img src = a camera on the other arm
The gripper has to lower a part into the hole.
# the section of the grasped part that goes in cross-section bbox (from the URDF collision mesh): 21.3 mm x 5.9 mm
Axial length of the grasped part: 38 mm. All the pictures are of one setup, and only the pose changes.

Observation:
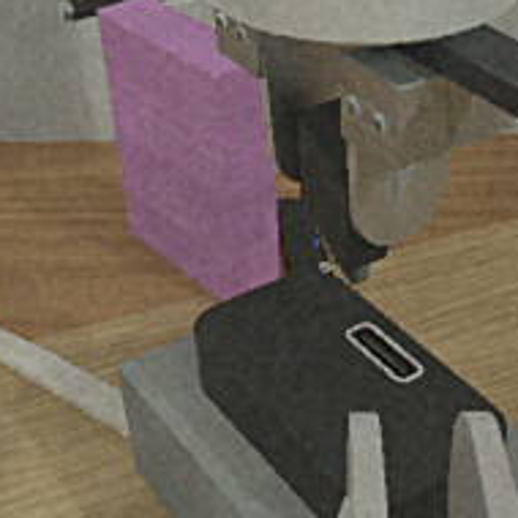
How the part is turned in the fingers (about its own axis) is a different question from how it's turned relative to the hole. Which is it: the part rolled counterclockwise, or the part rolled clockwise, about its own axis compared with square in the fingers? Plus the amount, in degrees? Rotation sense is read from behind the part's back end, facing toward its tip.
Clockwise, 10.3°
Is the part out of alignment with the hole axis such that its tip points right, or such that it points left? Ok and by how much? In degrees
Left, 1.2°
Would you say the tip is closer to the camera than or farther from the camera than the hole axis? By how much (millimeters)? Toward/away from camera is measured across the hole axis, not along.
Farther, 15.8 mm
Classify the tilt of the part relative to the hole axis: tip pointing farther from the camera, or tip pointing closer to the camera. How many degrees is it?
Farther, 18.2°

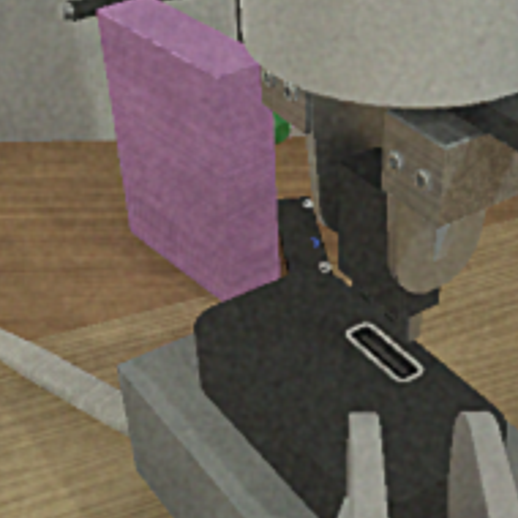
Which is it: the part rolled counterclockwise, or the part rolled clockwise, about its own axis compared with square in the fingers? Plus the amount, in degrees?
0.0°
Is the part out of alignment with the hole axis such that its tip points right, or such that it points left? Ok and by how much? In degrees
0.0°
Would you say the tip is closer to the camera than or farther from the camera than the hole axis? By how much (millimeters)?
0.0 mm
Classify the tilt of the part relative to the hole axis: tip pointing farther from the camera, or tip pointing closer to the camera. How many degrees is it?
0.0°
